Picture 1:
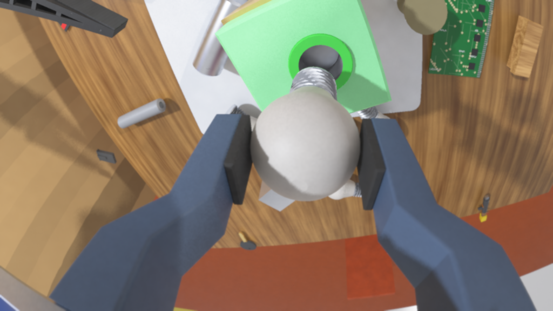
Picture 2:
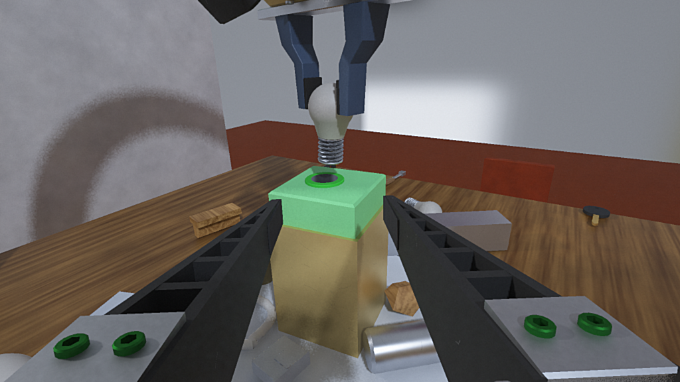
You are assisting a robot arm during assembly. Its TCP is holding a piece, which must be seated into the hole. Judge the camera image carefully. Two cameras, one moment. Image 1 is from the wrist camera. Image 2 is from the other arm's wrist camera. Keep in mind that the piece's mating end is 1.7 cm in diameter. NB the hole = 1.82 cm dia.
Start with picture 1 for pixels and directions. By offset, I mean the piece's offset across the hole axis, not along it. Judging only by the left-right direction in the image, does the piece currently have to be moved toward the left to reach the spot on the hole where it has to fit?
No

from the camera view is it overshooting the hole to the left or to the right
to the left

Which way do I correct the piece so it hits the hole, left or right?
right

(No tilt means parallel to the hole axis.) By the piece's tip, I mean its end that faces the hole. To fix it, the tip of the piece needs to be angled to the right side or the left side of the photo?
It needs to be angled to the left side.

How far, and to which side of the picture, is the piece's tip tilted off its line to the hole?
5° to the right

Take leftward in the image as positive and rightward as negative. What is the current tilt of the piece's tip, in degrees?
-5°

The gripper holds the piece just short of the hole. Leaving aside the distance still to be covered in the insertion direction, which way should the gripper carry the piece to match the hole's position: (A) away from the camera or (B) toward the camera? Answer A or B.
B

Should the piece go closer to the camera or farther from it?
Closer
